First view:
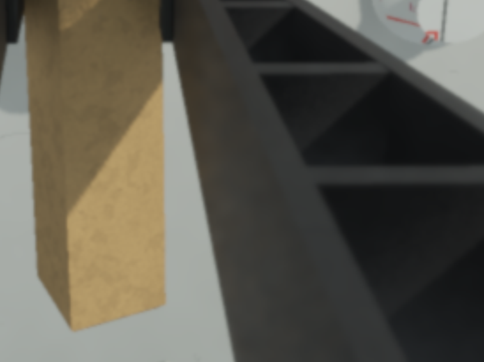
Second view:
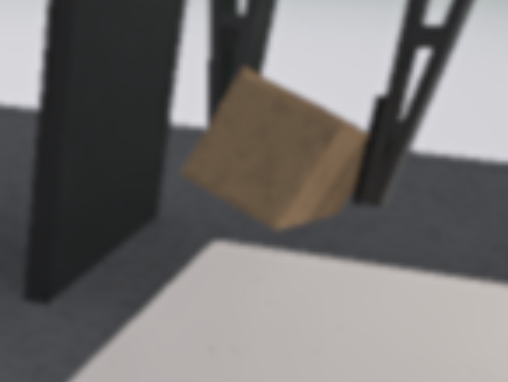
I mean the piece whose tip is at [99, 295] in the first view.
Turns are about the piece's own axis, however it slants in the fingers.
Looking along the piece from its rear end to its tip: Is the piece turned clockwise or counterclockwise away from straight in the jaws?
counterclockwise
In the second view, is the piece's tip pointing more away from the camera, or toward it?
toward
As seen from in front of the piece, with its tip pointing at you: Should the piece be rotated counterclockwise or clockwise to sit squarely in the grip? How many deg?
counterclockwise, 22°
